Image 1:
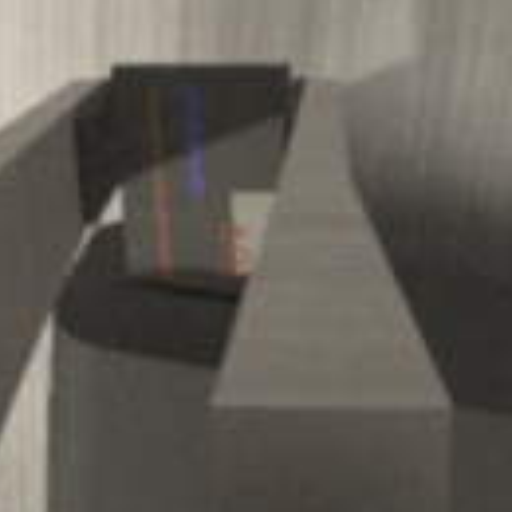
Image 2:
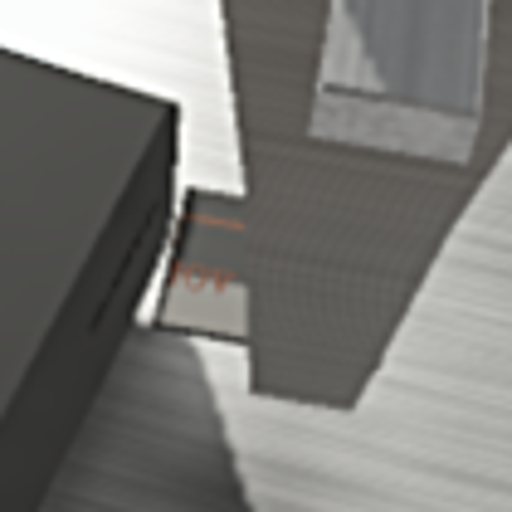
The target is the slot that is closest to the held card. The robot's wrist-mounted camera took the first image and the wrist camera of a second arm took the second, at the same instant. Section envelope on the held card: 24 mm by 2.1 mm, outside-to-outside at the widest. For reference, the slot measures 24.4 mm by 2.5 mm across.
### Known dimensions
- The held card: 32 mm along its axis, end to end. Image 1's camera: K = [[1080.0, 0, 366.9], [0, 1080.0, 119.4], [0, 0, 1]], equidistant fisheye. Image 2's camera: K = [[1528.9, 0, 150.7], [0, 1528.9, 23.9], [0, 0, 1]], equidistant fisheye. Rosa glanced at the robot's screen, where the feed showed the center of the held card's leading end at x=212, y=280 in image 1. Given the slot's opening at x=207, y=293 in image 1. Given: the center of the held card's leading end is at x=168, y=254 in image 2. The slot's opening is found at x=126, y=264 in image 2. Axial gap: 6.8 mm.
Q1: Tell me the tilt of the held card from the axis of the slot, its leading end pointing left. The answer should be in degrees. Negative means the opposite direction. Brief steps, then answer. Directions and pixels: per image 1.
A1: Leading end at x=212, y=280
30 mm back along its center line: x=200, y=78
If it were straight, that would be at x=241, y=83
The difference has a component of 41.2 px left
At about 7.54 px/mm, that's 41.2 / 7.54 = 5.5 mm
Its tail end leans asin(5.5 / 30) = 11° that way, so its leading end points right
So: -11

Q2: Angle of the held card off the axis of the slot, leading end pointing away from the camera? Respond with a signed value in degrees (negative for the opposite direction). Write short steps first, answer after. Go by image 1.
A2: If it were straight, the held card would be seen about 61° from end-on
It's seen about 63° from end-on
Its tail end leans 63 - 61 = 2° away from the camera, so its leading end points toward the camera
So: -2

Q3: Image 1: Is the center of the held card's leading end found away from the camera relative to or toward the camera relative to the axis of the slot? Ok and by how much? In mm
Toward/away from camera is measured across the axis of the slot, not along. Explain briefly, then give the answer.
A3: Image 1: leading end at x=212, y=280, slot at x=207, y=293
Image 2: leading end at x=168, y=254, slot at x=126, y=264
Let g be the gap along the axis, d the offset away from image 1's camera, and s the offset to the right in image 1
s ≈ 0.5 mm
In image 1 it looks 2.0 mm out along the axis: 0.86 g + 0.5 d = 2.0
In image 2 it looks -3.3 mm across the axis (down is positive): 0.48 d + 0.88 s = -3.3
Solving: g = 6.9 mm, d = -7.8 mm
So: toward, 7.8 mm
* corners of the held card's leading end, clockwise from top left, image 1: x=131, y=275, x=296, y=277, x=295, y=284, x=129, y=282
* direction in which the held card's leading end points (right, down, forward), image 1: [0.00, 0.95, 0.33]
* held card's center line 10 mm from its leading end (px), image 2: x=237, y=267
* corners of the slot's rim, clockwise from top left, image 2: x=157, y=197, x=157, y=208, x=92, y=333, x=92, y=324
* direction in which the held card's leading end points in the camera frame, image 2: [-0.98, -0.17, 0.11]
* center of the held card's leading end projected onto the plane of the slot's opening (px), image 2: x=123, y=238
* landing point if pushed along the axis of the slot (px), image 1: x=206, y=320

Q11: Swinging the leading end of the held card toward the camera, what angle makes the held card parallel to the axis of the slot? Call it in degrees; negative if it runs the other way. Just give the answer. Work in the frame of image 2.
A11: -7

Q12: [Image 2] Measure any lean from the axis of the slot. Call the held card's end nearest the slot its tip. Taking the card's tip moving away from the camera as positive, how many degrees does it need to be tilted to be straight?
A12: 7°
